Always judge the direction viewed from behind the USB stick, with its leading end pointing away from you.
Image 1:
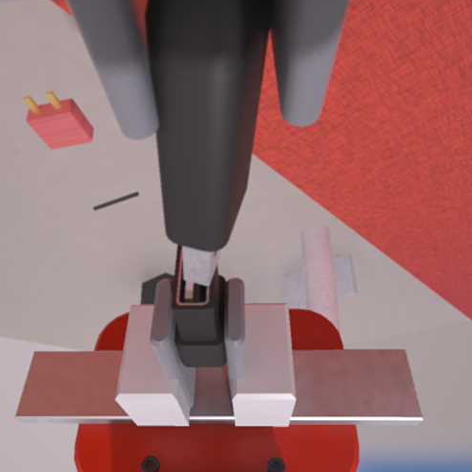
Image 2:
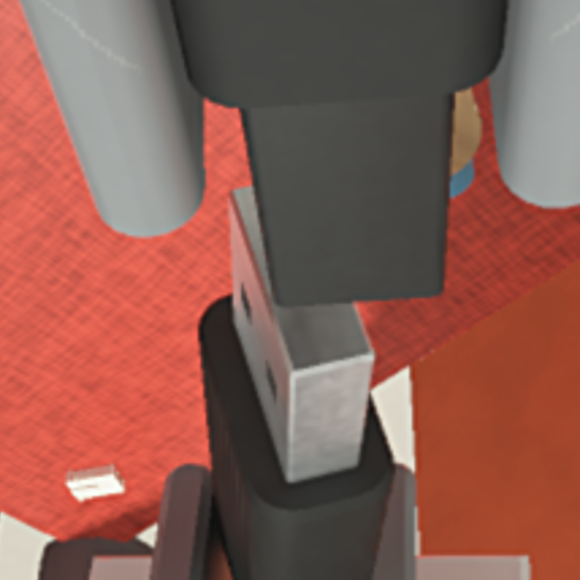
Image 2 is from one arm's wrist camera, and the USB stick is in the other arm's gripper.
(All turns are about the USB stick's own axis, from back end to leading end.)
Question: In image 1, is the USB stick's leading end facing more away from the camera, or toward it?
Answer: Away
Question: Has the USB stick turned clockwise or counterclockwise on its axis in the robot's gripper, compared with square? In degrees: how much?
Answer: Clockwise, 18°
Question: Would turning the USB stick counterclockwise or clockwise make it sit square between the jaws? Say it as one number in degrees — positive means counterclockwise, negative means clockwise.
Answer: 18
